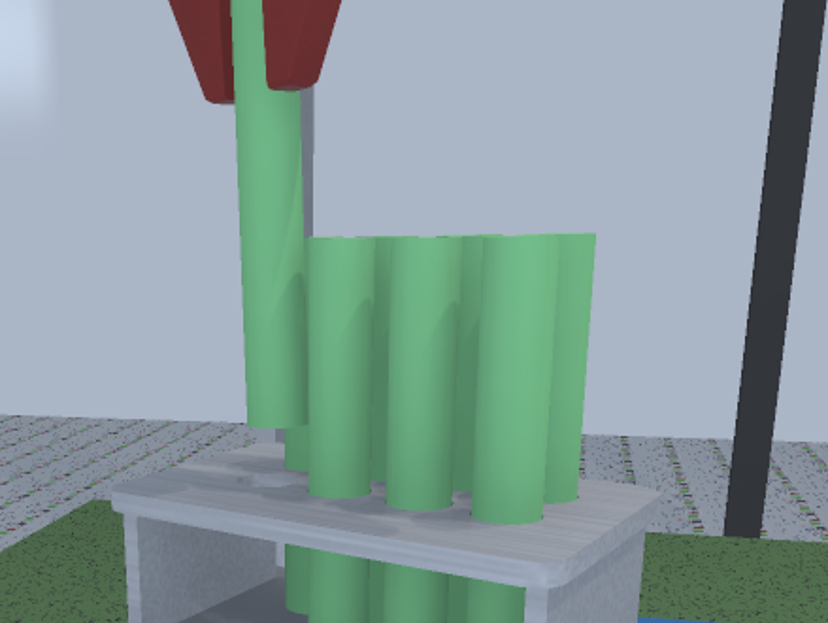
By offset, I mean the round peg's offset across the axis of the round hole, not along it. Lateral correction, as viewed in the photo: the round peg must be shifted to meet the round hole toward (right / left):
Left
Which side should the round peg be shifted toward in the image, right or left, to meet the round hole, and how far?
Left, 2 mm
